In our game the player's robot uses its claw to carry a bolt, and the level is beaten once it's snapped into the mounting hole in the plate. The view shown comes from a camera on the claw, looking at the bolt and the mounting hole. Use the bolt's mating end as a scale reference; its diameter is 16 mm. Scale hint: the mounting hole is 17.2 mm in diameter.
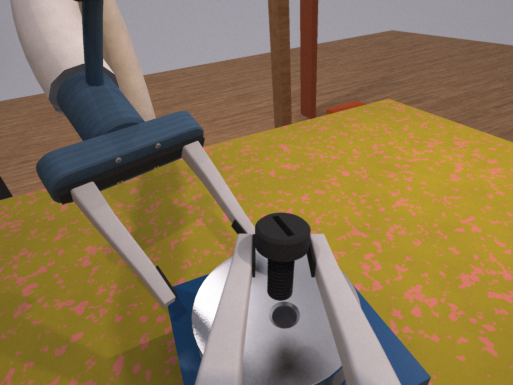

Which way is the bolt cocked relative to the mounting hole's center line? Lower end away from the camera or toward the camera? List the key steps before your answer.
If it were straight, the bolt would be seen about 39° from end-on
It's seen about 45° from end-on
Its tail end leans 45 - 39 = 6° away from the camera, so its lower end points toward the camera
=> toward
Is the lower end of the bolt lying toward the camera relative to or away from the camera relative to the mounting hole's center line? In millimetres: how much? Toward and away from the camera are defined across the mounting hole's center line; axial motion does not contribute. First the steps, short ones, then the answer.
Lower end at [279, 291], mounting hole at [284, 314]
Gap along the axis ≈ 31.6 mm
Pushed straight in, it lands at [281, 322]
Its miss has a component of 8.1 px toward the camera
Scale that way ≈ 1.31 px/mm
Offset = 8.1 / 1.31 = 6.2 mm
=> toward, 6.2 mm
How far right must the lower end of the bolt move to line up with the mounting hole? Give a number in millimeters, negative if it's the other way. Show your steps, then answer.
Lower end at [279, 291], mounting hole at [284, 314]
Gap along the axis ≈ 31.6 mm
Pushed straight in, it lands at [281, 322]
Its miss has a component of 3.1 px left
Scale that way ≈ 1.48 px/mm
Offset = 3.1 / 1.48 = 2.1 mm
=> 2.1
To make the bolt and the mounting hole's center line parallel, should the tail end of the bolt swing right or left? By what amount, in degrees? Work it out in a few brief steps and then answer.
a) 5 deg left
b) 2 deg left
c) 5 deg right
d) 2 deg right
Lower end at [279, 291]
30 mm back along its center line: [281, 252]
If it were straight, that would be at [277, 256]
The difference has a component of 4.2 px right
At about 1.77 px/mm, that's 4.2 / 1.77 = 2.4 mm
Its tail end leans asin(2.4 / 30) = 5° that way, so its lower end points left
=> a
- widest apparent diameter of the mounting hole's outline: 25 px
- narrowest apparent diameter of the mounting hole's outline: 22 px
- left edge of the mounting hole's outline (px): [271, 314]
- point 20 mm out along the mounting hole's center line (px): [283, 295]
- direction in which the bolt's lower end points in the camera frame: [0.00, 0.89, 0.46]
